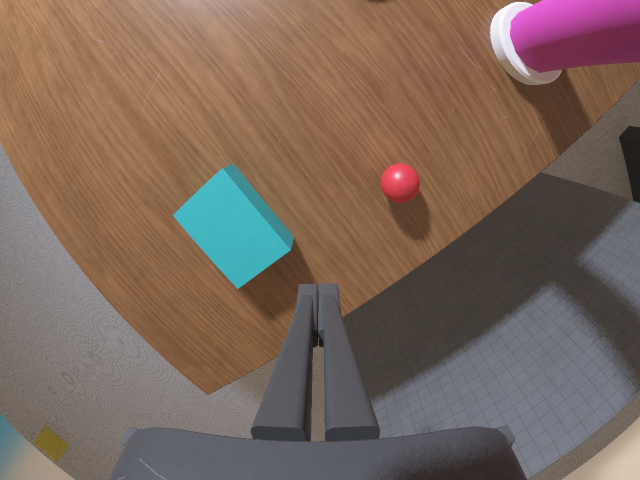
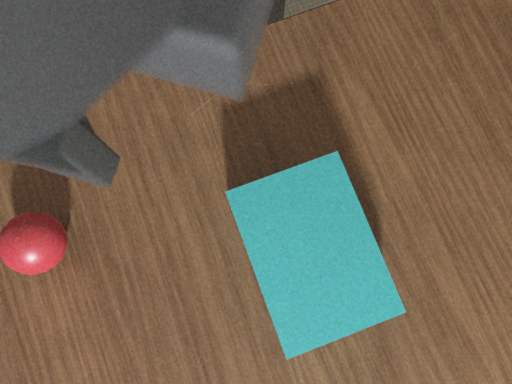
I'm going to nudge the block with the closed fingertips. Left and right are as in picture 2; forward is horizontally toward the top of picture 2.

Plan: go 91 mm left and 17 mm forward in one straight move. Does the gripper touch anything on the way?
No.
